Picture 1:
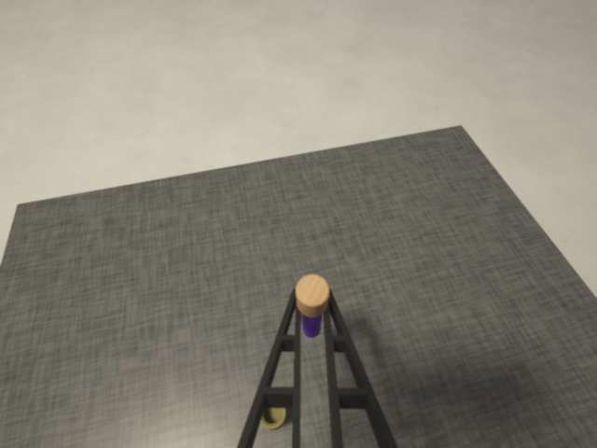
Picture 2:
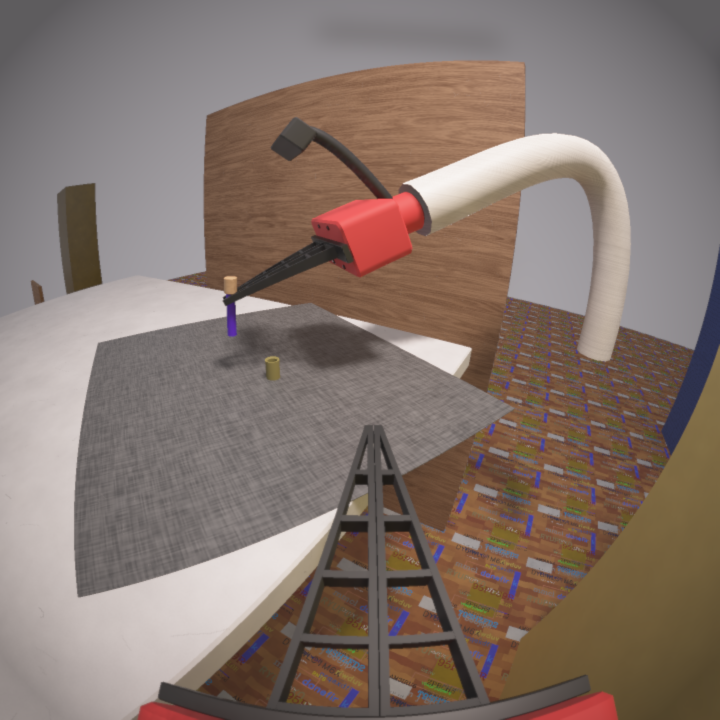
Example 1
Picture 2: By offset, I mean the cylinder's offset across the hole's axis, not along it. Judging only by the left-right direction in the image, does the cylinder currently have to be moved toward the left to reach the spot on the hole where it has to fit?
No
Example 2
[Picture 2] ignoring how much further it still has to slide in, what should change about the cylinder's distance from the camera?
make it closer
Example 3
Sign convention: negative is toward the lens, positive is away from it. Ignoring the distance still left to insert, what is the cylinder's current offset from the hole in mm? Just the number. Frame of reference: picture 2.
19.4
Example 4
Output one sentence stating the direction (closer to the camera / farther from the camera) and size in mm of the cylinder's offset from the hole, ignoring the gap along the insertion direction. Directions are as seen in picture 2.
The cylinder is 19.4 mm farther from the camera.
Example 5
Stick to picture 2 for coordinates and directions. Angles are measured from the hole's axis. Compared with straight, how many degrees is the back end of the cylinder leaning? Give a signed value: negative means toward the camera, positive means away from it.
-2°
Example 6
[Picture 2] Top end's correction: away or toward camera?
away
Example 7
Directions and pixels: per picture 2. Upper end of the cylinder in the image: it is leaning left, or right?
right
